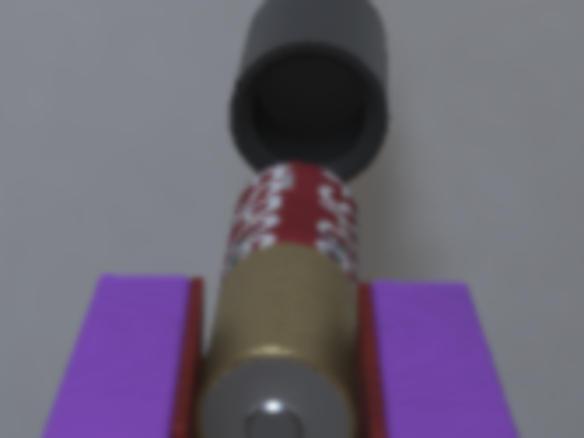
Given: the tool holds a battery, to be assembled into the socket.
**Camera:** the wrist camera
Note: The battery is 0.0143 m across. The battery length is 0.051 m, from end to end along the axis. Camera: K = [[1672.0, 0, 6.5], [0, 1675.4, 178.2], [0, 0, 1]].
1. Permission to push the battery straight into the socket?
Yes. It's lined up and straight, so slide it straight in.
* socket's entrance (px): [307, 117]
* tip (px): [296, 220]
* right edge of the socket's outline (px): [365, 123]
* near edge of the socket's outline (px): [314, 63]
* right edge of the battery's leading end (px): [358, 227]
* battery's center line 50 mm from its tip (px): [274, 424]
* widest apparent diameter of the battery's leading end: 124 px
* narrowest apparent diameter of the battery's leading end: 114 px
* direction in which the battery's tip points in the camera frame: [0.20, -0.34, 0.92]
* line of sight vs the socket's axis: 18 degrees
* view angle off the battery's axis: 21 degrees
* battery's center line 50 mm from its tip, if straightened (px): [272, 427]
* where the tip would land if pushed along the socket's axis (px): [307, 120]
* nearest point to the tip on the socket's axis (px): [296, 217]
